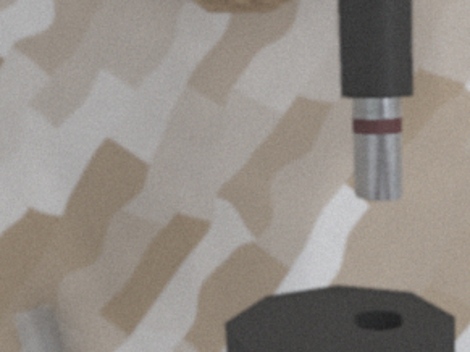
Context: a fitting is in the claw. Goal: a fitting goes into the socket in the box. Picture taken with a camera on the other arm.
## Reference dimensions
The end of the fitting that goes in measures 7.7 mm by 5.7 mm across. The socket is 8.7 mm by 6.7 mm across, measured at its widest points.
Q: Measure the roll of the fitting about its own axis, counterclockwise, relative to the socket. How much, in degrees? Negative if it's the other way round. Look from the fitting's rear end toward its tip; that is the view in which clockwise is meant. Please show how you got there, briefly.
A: Across its tip, its midline runs from [363, 199] to [393, 193]
Matched to the socket, that would run from [359, 197] to [398, 196]
So it's rolled about 37° counterclockwise
=> 37

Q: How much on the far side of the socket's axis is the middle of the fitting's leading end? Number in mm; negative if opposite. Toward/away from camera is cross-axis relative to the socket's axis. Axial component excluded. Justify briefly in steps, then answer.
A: Tip at [378, 196], socket at [378, 319]
Gap along the axis ≈ 18.1 mm
Pushed straight in, it lands at [381, 315]
Its miss has a component of 3.3 px to the far side
Scale that way ≈ 2.35 px/mm
Offset = 3.3 / 2.35 = 1.4 mm
=> 1.4

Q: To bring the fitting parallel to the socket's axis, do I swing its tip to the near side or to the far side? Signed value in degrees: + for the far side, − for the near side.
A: -1

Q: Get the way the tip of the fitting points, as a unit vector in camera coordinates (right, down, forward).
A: [0.05, 0.98, 0.20]
